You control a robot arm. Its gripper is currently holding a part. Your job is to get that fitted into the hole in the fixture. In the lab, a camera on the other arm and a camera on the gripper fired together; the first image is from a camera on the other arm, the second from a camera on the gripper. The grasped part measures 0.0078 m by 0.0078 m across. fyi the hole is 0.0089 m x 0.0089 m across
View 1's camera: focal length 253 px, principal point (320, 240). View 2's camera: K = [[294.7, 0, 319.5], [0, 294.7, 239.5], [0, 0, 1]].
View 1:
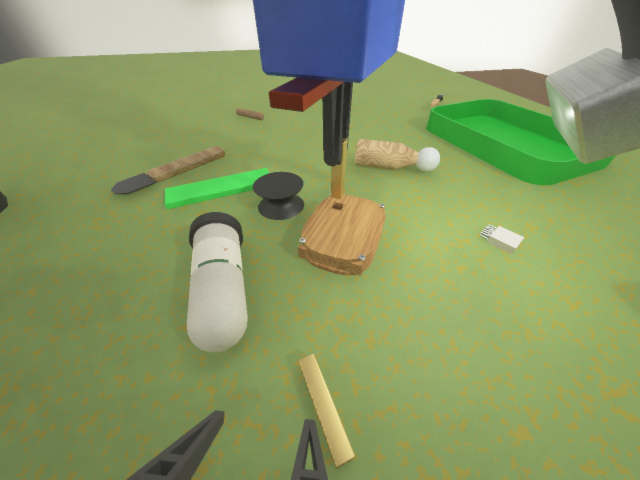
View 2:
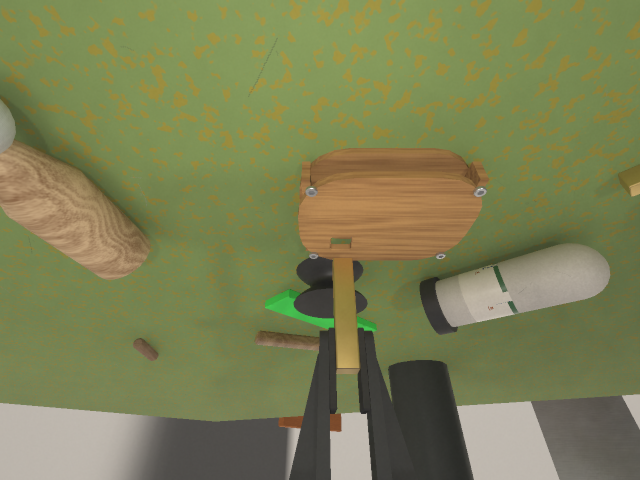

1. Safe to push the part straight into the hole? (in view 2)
Yes. It's lined up and straight, so slide it straight in.
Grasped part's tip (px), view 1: (337, 195)
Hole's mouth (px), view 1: (336, 205)
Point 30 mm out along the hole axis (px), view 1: (338, 170)
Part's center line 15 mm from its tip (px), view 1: (338, 177)
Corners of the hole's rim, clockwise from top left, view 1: (333, 201), (344, 203), (340, 210), (329, 207)
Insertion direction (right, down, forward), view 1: [0.01, 0.72, 0.69]
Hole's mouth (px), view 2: (341, 244)
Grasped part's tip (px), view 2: (342, 262)
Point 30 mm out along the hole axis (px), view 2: (344, 310)
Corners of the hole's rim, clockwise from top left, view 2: (331, 238), (352, 238), (350, 249), (330, 249)
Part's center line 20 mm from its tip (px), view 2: (344, 308)
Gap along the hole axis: 9.2 mm
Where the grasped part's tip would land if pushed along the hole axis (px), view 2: (341, 244)
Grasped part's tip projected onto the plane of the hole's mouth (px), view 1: (336, 205)
